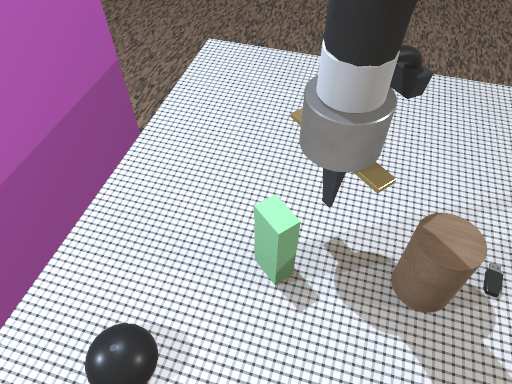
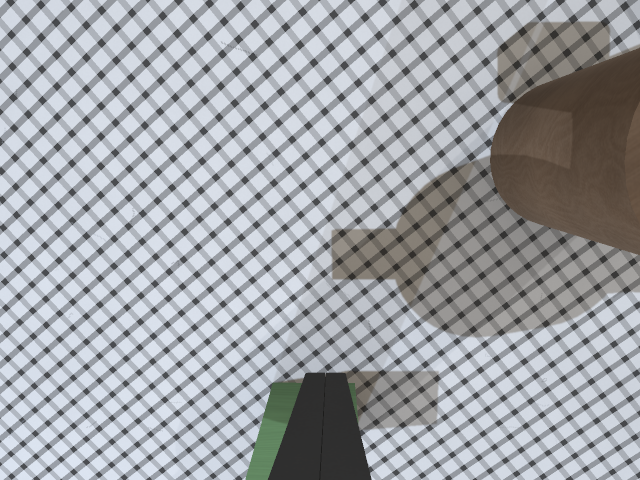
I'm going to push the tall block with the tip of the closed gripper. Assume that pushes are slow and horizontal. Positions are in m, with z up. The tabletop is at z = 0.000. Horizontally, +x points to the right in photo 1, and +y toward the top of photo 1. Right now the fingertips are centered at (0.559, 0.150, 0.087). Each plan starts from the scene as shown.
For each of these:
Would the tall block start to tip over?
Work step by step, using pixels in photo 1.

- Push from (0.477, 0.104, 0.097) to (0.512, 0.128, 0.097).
Center of mass: (275, 242)
Path: (251, 234) to (284, 215)
The push is 0.097 m up, and the edge of the base is 0.014 m past the center of mass.
Tipping takes table friction over about 0.1, and most tables have more.
Answer: Yes.

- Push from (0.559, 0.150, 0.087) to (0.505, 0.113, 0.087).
Center of mass: (275, 242)
Path: (326, 204) to (278, 232)
The push is 0.087 m up, and the edge of the base is 0.015 m past the center of mass.
Tipping takes table friction over about 0.2, and most tables have more.
Answer: Yes.
